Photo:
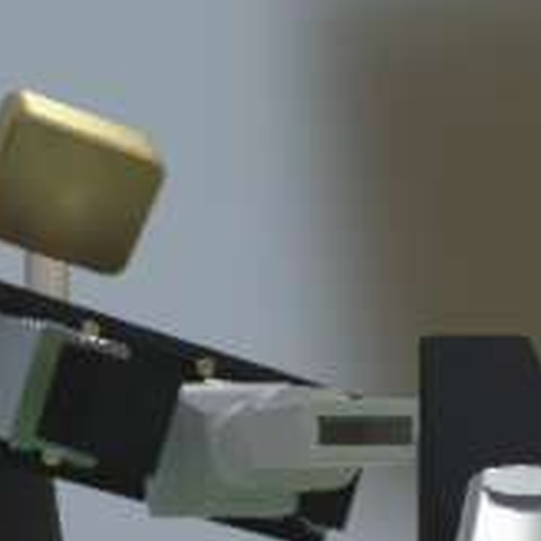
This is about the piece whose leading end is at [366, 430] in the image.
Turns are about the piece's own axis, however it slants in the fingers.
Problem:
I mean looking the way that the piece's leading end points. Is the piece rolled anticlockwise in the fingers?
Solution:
No
